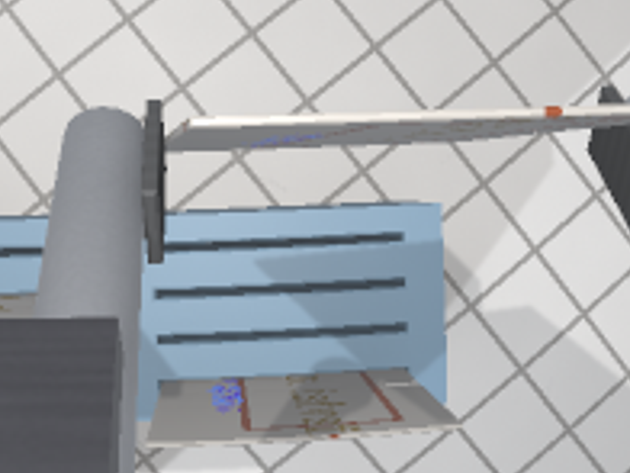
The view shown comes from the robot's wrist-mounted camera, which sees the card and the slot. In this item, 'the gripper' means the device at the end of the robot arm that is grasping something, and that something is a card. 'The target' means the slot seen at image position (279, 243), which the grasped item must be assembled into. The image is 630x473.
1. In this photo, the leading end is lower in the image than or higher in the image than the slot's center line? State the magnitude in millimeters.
19.3 mm higher
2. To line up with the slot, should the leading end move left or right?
left
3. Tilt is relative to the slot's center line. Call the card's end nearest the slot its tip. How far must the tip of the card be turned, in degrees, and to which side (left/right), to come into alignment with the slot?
6 degrees, right
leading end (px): (309, 145)
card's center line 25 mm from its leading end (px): (343, 139)
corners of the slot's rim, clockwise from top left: (155, 244), (401, 233), (401, 241), (155, 252)
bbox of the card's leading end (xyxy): [160, 137, 450, 152]
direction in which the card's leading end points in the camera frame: [-0.17, 0.05, 0.98]
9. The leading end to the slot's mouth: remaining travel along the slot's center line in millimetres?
Unclear from nearly end-on: probably 26 to 48 mm. A look from the side would help.
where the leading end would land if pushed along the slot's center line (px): (289, 154)
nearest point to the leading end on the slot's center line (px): (296, 257)
